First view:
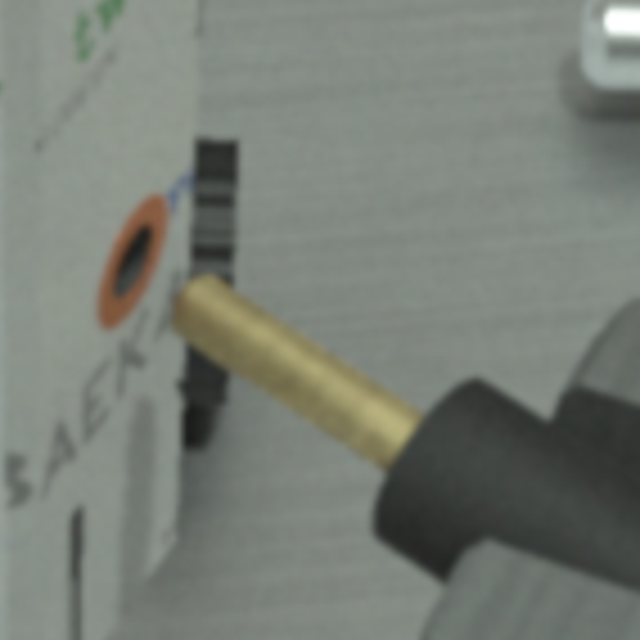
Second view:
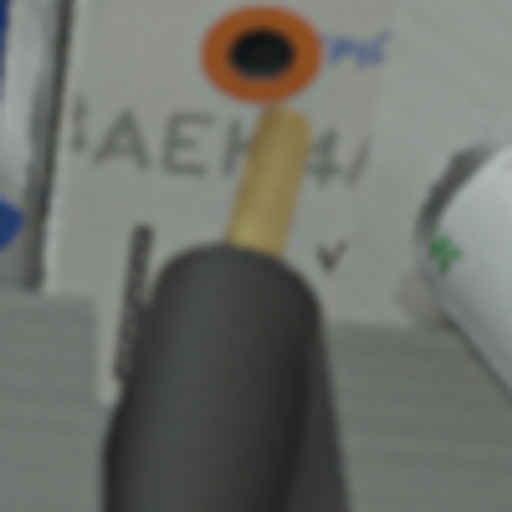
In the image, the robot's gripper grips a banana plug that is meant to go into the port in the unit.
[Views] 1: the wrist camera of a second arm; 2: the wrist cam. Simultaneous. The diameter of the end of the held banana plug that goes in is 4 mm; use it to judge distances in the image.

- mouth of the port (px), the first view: (132, 262)
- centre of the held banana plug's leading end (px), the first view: (186, 299)
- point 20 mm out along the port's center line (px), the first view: (448, 392)
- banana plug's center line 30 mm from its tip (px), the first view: (604, 574)
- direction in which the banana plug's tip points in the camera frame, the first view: [-0.76, -0.53, 0.38]
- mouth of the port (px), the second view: (261, 54)
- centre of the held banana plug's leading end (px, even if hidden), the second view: (285, 124)
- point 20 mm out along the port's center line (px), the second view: (272, 262)
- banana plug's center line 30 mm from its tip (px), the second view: (197, 461)
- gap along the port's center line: 2.5 mm
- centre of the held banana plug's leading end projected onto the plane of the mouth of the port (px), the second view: (283, 100)
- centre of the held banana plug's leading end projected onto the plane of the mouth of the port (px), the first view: (148, 283)
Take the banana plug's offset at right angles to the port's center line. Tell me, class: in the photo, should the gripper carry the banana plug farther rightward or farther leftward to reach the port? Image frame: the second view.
It should carry it farther leftward.
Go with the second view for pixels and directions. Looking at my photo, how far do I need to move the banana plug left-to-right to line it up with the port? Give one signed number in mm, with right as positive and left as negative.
-1.3 mm
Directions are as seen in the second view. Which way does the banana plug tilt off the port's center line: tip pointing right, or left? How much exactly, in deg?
right, 12 degrees
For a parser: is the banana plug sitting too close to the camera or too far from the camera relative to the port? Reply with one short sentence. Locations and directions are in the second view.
It is too far from the camera.
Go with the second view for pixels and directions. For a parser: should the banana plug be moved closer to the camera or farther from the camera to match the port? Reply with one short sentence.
It should be moved closer to the camera.
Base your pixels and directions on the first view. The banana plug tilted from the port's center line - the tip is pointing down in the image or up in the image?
up
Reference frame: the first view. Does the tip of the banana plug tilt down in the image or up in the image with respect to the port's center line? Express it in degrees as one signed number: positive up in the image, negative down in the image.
+10
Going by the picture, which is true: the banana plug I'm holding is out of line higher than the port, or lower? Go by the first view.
lower
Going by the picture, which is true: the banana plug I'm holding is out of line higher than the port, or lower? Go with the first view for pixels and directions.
lower
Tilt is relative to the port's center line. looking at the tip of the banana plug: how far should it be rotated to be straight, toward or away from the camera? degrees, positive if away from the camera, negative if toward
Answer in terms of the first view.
-7°
